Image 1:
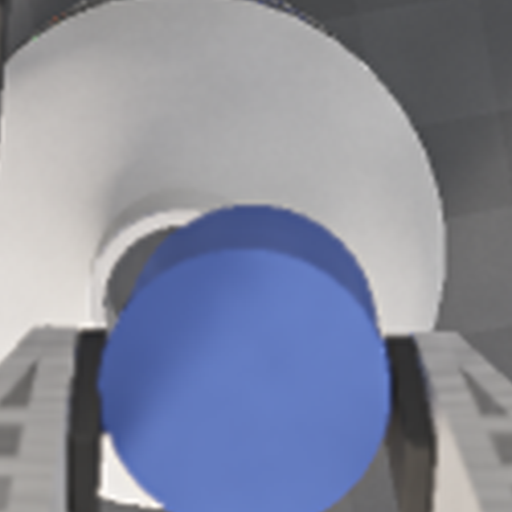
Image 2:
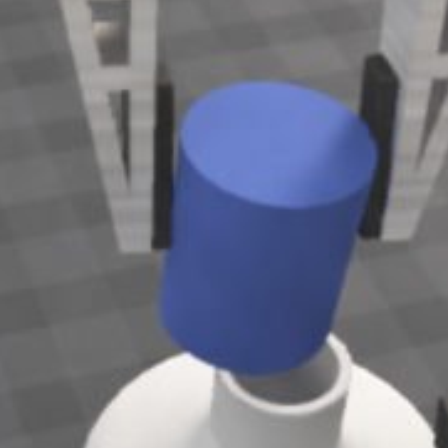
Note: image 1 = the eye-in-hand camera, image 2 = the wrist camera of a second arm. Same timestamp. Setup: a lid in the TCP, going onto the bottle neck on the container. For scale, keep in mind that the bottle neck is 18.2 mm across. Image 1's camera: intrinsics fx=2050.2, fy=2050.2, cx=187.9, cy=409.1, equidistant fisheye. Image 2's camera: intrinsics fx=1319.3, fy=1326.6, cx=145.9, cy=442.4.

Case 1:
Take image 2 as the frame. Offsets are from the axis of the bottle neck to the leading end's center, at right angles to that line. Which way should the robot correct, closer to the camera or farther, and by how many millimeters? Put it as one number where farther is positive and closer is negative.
+1.5 mm
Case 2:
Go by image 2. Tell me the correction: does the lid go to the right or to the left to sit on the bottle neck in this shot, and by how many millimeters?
To the right, 5.8 millimeters
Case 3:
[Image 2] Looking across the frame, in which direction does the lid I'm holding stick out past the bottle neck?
To the left.
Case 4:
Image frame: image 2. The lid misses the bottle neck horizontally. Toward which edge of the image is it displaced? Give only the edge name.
left
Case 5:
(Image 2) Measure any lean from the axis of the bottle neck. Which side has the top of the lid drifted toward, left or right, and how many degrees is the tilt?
Right, 4°
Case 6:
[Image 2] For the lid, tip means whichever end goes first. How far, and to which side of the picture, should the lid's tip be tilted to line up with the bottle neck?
4° to the right
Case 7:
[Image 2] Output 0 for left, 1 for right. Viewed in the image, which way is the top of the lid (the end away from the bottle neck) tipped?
1
